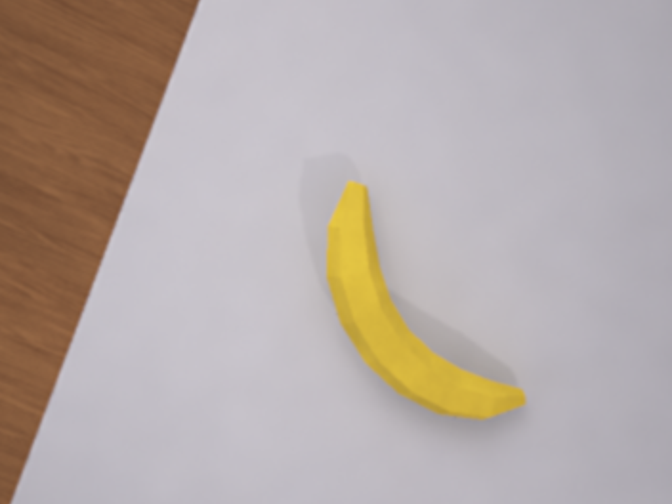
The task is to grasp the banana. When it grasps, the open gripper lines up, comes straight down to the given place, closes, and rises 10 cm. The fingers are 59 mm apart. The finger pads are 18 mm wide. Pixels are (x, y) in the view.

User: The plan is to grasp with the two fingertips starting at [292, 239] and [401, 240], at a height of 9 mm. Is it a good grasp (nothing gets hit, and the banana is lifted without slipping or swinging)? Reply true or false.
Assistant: true
